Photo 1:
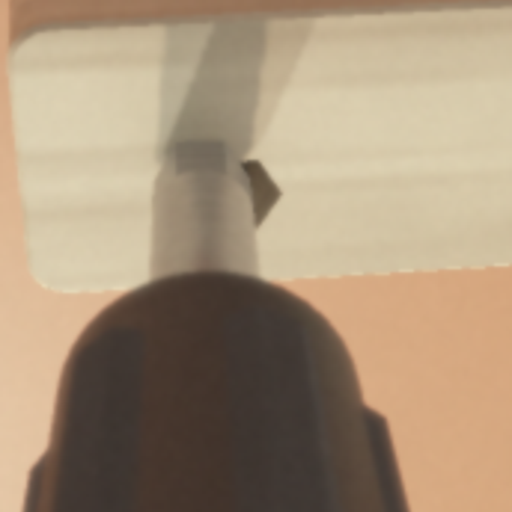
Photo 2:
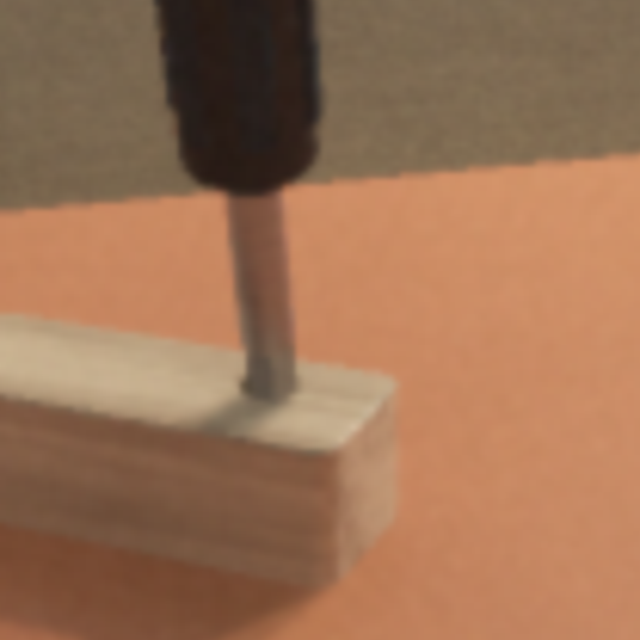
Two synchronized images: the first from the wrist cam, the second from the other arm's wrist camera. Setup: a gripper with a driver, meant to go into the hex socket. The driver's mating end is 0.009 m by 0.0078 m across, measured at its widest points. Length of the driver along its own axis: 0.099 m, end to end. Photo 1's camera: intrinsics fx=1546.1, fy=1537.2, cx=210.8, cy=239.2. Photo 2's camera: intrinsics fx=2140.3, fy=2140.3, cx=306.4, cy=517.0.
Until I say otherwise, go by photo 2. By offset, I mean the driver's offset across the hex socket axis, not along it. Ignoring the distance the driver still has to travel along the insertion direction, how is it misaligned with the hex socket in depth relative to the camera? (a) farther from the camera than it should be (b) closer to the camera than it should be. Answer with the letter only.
b
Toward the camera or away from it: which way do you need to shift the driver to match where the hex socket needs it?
Away
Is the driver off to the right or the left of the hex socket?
It's off to the right.
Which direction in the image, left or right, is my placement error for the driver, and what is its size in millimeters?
Right, 1.5 mm
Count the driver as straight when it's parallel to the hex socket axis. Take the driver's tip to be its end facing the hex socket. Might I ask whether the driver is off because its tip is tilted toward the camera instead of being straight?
No
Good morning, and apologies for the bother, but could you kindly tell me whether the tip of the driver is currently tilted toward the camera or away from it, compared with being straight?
Away
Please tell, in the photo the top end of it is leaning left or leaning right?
left
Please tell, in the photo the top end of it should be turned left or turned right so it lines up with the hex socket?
right
